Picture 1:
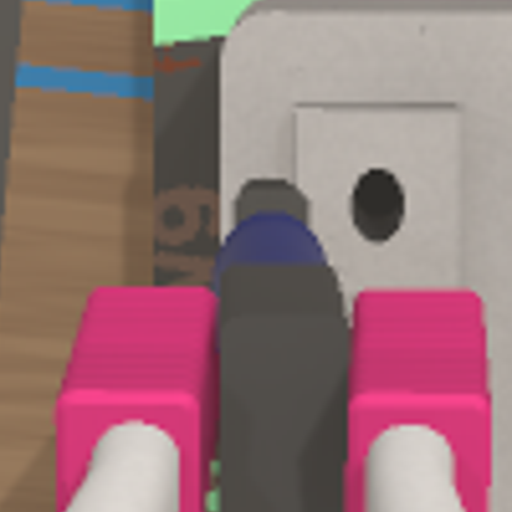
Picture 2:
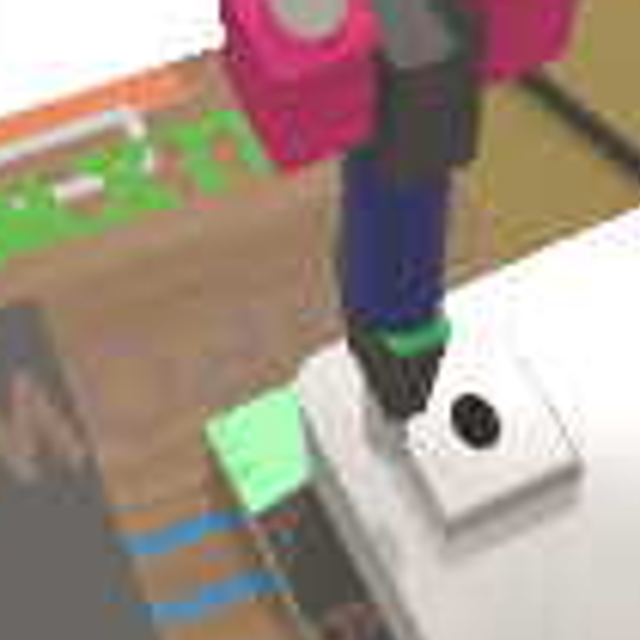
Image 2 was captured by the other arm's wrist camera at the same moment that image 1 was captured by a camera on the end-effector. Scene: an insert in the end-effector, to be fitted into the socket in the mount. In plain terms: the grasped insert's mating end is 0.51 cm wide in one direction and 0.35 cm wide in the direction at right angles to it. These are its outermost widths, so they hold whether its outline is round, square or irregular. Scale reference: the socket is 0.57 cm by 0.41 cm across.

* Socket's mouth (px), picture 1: [377, 205]
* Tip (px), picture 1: [264, 210]
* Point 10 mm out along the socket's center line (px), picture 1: [376, 229]
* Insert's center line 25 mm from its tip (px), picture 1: [271, 285]
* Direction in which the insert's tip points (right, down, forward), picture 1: [-0.08, -0.11, 0.99]
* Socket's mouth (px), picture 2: [475, 421]
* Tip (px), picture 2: [384, 437]
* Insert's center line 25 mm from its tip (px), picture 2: [391, 276]
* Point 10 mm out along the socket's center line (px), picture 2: [473, 363]
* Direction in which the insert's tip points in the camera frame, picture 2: [-0.04, 0.44, 0.90]
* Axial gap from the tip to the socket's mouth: 3.9 mm
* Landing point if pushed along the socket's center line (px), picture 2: [386, 459]
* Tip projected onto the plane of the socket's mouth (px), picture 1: [267, 201]

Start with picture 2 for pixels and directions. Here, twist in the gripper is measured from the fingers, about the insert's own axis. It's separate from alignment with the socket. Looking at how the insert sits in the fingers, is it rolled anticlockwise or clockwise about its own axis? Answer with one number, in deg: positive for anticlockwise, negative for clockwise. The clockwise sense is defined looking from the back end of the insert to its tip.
0

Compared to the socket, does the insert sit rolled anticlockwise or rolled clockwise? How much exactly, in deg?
0°

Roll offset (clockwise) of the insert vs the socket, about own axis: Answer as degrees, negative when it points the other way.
0

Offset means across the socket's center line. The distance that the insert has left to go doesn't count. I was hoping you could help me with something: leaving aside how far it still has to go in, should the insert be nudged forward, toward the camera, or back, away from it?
back

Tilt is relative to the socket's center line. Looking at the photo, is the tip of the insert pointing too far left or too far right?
It's pointing too far left.

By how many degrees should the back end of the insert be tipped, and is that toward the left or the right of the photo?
4°, toward the left.
